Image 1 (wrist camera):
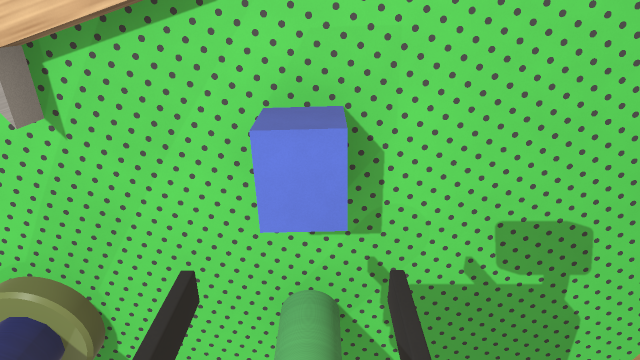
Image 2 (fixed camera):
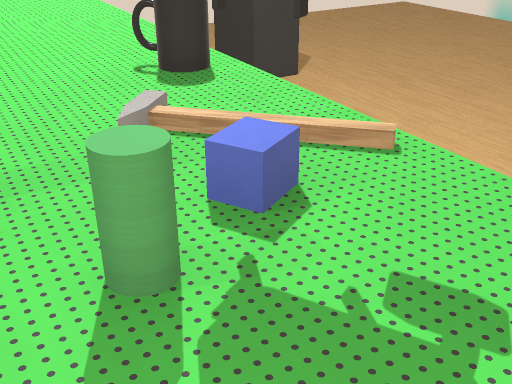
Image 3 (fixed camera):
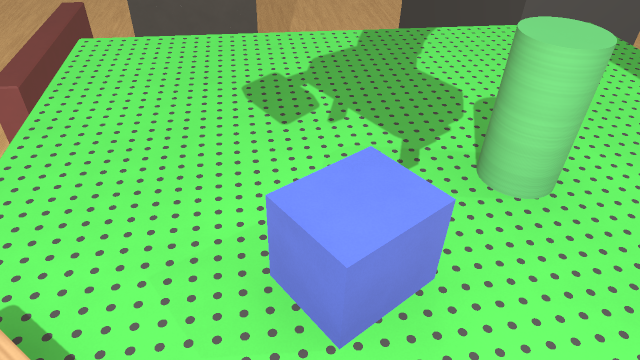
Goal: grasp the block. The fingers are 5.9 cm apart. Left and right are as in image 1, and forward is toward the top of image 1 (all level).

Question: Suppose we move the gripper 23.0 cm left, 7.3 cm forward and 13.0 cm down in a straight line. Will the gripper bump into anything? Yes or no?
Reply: Yes
